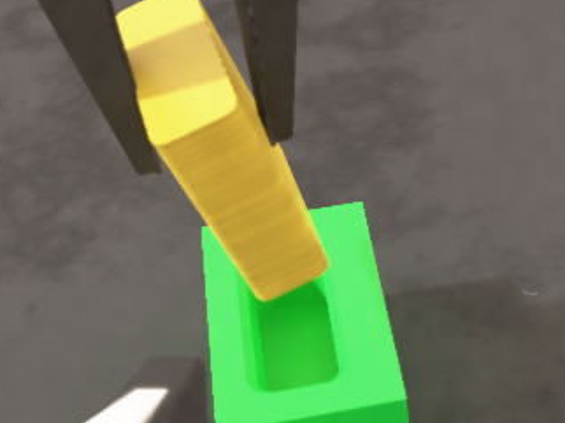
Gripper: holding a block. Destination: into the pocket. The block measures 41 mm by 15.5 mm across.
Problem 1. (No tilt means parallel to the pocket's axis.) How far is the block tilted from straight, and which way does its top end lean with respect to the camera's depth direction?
4 degrees, top end toward the camera
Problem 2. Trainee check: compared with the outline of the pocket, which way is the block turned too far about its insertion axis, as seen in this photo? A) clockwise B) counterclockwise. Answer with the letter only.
B
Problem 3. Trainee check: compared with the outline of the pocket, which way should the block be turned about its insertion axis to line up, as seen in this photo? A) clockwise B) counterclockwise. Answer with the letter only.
A
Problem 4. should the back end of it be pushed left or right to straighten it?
right
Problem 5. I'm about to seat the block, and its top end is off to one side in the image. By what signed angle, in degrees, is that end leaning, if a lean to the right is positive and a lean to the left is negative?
-14°
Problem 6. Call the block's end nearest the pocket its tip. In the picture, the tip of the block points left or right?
right
